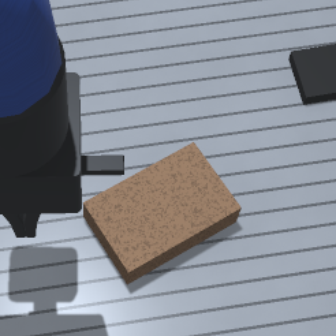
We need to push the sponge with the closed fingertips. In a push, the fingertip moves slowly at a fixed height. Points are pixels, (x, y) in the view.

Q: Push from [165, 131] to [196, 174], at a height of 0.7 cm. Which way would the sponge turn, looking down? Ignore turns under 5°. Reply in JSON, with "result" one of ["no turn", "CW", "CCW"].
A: {"result": "CW"}
